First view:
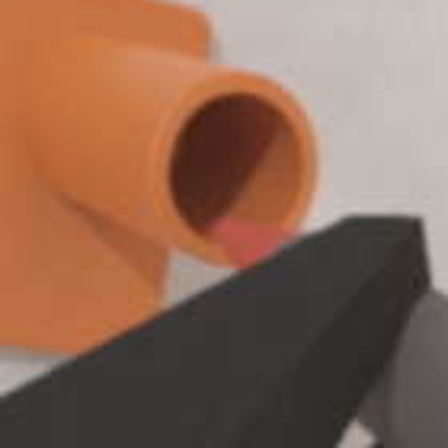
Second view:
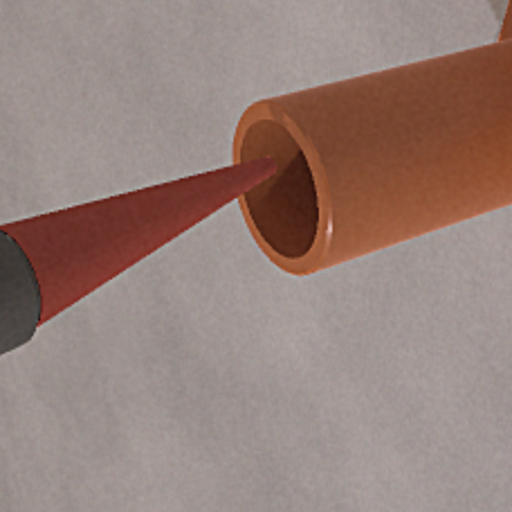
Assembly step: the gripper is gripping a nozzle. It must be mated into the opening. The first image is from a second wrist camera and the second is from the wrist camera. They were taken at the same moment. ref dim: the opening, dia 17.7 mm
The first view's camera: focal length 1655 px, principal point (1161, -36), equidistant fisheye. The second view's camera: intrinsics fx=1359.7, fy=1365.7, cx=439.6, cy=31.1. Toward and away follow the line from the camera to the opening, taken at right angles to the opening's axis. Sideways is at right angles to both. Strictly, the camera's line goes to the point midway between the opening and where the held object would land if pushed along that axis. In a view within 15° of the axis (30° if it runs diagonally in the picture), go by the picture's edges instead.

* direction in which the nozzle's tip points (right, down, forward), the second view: [0.63, -0.25, 0.74]
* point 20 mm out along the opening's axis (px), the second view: (131, 232)
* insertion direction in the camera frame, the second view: [0.77, -0.18, 0.61]
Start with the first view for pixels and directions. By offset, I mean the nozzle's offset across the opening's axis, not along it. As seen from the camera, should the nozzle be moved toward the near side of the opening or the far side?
far
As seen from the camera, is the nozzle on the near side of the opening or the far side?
near
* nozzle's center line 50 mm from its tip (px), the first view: (361, 331)
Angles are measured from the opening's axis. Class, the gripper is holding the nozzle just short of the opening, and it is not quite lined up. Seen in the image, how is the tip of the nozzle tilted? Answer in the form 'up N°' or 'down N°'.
up 4°
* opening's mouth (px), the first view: (237, 170)
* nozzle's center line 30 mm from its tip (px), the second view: (59, 257)
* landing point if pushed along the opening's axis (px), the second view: (295, 158)
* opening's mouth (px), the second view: (277, 189)
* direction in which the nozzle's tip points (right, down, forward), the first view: [-0.72, -0.03, 0.70]
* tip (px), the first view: (223, 228)
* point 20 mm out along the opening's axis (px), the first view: (317, 198)
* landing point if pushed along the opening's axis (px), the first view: (210, 223)
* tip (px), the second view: (270, 165)
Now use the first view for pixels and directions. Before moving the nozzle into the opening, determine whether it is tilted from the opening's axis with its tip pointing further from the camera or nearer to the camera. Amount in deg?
further, 11°
